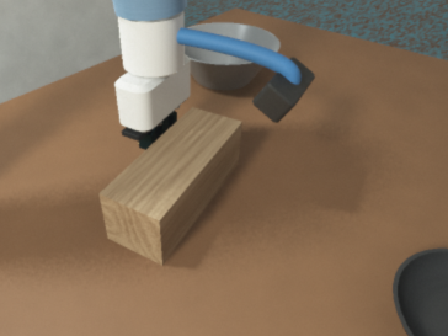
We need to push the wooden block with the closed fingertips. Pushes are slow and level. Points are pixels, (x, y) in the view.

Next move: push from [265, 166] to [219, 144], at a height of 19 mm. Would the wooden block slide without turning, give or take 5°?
No.
